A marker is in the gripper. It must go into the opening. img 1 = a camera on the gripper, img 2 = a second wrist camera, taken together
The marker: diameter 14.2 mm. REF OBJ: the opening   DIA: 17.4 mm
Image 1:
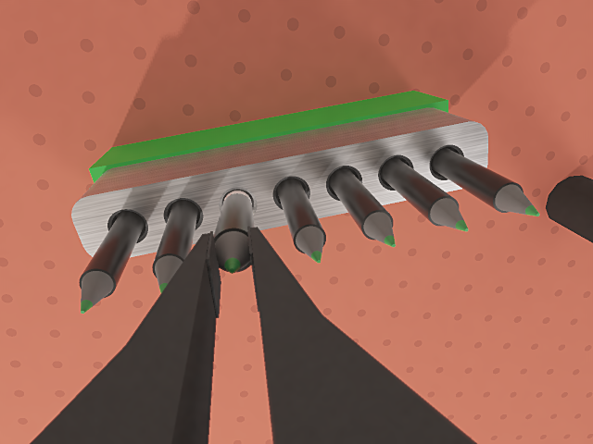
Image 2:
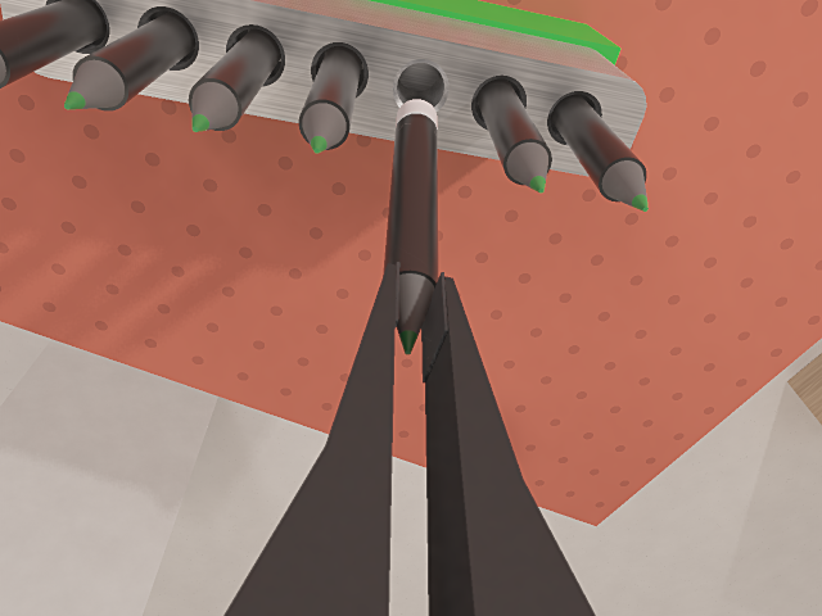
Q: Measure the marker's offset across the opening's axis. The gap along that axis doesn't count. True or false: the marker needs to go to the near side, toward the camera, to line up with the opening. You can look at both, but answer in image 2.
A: True
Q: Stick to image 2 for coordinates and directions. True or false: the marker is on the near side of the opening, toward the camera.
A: False
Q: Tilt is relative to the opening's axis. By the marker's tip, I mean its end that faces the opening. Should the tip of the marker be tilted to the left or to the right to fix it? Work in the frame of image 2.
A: The tip should be tilted to the left.
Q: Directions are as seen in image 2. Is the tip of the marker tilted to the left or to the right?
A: The tip is tilted to the right.
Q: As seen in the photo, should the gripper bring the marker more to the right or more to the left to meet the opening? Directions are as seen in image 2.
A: It should bring it more to the right.
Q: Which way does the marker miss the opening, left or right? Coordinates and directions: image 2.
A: left
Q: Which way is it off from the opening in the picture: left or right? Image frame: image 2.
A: Left
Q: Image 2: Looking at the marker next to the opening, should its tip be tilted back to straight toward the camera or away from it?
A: Its tip should be tilted back away from the camera.
